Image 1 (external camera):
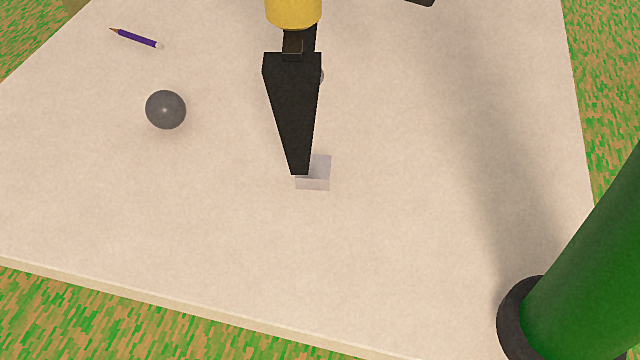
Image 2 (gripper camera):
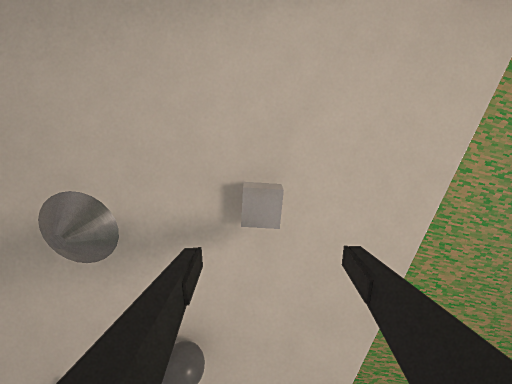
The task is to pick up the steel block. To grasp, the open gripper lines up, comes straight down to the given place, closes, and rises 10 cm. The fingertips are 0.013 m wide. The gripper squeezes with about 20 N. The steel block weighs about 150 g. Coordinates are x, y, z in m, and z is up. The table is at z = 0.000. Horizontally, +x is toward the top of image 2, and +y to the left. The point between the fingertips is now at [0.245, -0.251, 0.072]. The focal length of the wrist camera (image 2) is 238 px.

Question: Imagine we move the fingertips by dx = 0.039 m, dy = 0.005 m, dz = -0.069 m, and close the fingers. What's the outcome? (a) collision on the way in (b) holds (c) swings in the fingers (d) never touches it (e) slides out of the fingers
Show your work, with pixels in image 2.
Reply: Open fingertips: [210, 169] and [311, 168]
Their height above the table: 0.003 m
Way in: clear.
Between the pads: nothing. They close 0.005 m to the side of it.
Answer: d

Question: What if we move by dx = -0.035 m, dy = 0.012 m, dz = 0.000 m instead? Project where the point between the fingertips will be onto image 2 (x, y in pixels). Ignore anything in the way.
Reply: [252, 303]

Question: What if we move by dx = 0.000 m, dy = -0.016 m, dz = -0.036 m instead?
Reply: [291, 229]

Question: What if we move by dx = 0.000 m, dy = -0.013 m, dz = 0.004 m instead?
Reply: [295, 259]

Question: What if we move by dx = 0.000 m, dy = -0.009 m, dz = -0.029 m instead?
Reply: [282, 233]
